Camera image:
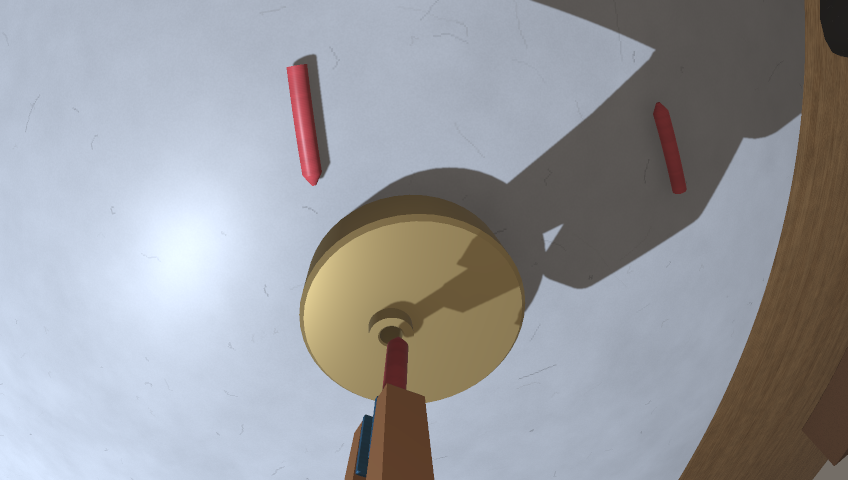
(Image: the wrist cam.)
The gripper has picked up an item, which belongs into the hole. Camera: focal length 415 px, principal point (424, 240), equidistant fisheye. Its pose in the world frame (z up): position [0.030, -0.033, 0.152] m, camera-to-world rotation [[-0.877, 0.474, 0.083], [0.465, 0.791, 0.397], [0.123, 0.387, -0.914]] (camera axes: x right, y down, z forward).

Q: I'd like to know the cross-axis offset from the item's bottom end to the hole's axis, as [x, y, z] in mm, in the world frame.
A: [2.3, -0.7, 0.0]
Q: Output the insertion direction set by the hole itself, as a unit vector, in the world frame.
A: [0.00, 0.00, -1.00]
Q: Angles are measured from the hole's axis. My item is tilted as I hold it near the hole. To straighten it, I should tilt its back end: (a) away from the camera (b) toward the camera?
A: b
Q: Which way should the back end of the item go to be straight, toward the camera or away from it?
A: Toward the camera, by 2°.
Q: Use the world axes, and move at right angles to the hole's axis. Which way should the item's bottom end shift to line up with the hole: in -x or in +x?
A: +x
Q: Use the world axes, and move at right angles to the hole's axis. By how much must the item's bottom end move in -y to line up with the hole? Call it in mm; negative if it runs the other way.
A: 0.7
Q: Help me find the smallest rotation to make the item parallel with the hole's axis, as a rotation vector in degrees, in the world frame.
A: [-1, -7, 0]
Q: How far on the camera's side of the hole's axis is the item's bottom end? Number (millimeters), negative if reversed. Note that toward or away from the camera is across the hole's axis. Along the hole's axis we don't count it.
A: 0.3
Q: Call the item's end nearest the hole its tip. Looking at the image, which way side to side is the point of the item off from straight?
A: Right
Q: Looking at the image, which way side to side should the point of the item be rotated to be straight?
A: Left
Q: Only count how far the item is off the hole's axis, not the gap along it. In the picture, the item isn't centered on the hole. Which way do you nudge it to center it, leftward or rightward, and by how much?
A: Leftward, 2.4 mm
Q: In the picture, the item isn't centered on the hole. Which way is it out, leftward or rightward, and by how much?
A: Rightward, 2.4 mm
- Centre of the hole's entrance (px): (391, 336)
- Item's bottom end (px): (398, 338)
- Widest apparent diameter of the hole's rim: 23 px
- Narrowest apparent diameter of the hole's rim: 18 px
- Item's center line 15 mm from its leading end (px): (396, 367)
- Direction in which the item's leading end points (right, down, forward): [0.00, -0.43, 0.90]
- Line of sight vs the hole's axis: 36 degrees
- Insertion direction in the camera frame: [-0.12, -0.39, 0.91]
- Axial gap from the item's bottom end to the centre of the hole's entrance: 2.2 mm
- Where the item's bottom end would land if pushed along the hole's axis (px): (397, 335)
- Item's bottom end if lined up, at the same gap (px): (391, 340)
